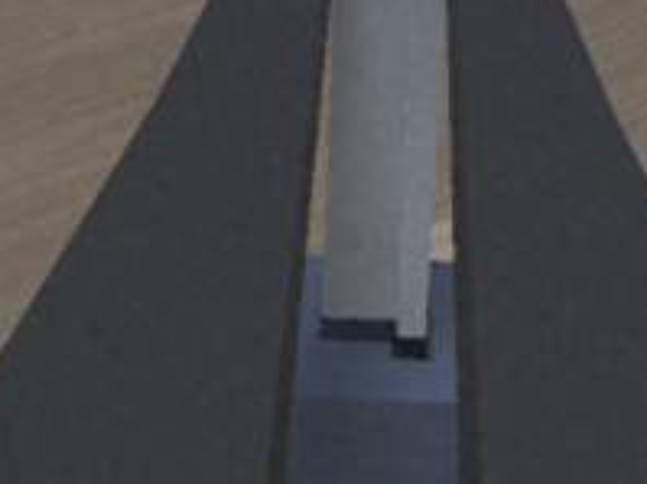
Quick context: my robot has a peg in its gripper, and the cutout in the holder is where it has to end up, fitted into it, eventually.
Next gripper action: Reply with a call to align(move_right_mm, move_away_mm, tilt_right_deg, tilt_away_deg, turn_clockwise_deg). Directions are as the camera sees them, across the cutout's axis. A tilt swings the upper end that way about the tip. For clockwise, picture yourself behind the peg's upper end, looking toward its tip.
align(0.2, 3.9, 0, 0, 0)

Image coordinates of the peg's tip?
(373, 309)

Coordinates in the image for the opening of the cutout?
(375, 322)

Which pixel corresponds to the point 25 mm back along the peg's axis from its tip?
(385, 57)

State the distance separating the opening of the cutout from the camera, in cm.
14.6 cm

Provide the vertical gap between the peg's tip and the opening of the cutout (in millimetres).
4 mm

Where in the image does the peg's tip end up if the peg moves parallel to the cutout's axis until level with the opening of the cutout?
(371, 346)
